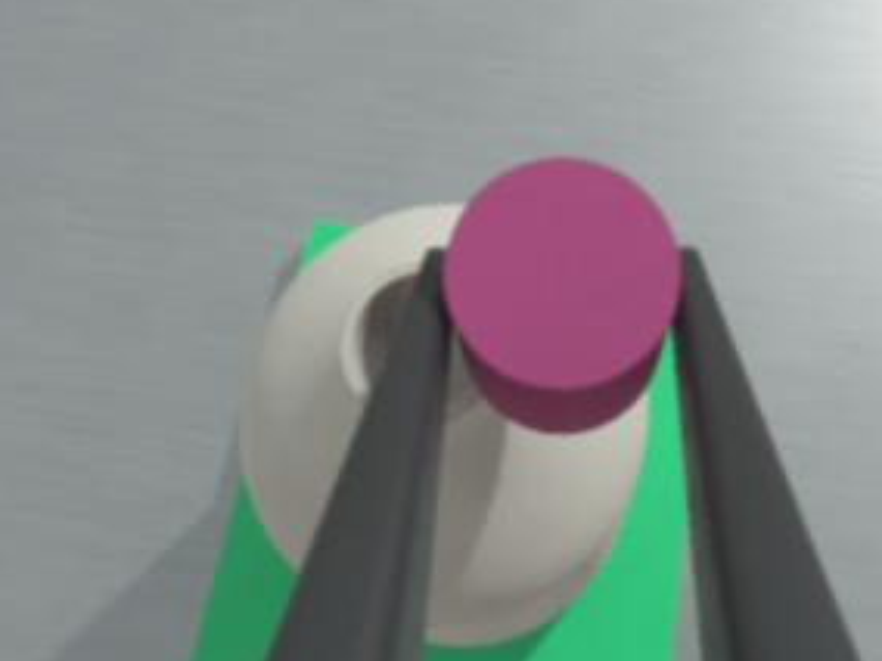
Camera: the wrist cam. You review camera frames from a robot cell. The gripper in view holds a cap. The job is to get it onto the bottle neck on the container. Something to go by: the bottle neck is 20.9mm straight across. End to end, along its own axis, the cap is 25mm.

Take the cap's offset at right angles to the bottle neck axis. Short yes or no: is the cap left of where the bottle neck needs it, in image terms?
No

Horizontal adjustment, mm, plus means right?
-17.6 mm

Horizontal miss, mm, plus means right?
17.6 mm

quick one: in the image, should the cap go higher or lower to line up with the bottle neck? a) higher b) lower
b
